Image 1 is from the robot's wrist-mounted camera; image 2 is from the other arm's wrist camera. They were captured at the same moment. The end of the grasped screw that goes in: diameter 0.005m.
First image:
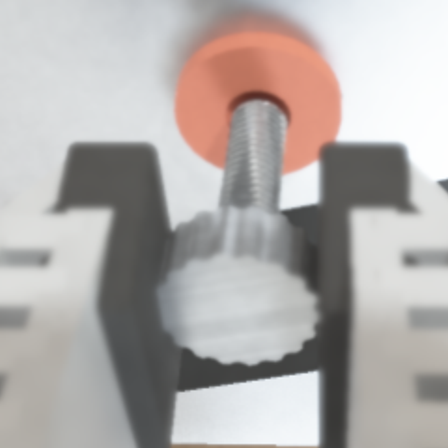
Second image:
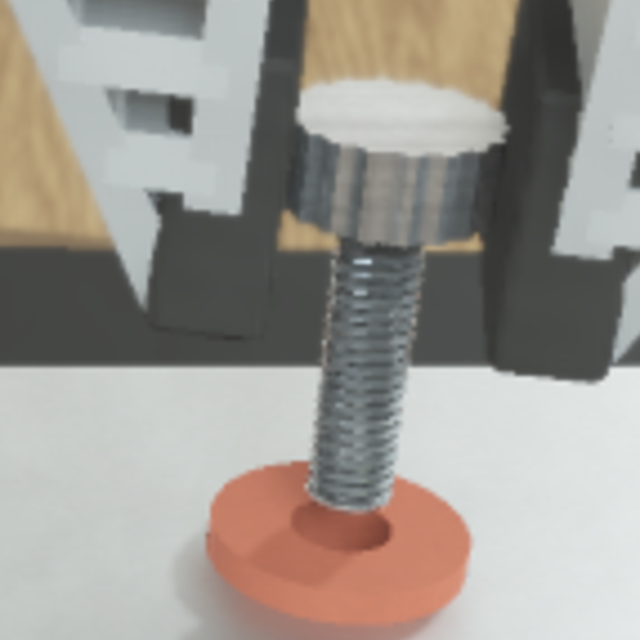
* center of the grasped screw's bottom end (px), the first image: [259, 122]
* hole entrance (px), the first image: [258, 116]
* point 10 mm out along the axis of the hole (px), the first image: [253, 197]
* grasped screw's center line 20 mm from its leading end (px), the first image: [239, 291]
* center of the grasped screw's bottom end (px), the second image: [348, 494]
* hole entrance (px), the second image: [340, 525]
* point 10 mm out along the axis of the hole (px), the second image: [367, 367]
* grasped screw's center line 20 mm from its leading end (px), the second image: [392, 154]
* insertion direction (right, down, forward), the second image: [-0.09, 0.80, 0.59]
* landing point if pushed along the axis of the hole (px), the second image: [344, 519]
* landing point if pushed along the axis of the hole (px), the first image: [259, 110]
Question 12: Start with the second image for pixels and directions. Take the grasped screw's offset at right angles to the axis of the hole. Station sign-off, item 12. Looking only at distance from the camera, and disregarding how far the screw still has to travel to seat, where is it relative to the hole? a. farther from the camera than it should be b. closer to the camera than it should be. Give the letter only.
a
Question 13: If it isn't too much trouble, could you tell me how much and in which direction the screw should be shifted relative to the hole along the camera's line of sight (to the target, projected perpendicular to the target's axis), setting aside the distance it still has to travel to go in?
0.7 mm toward the camera
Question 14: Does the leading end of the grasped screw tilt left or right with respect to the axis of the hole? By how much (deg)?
right, 2 deg
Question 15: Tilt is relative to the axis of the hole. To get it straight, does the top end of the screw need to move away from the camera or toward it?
Toward
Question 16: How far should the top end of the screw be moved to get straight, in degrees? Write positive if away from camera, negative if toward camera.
-3°
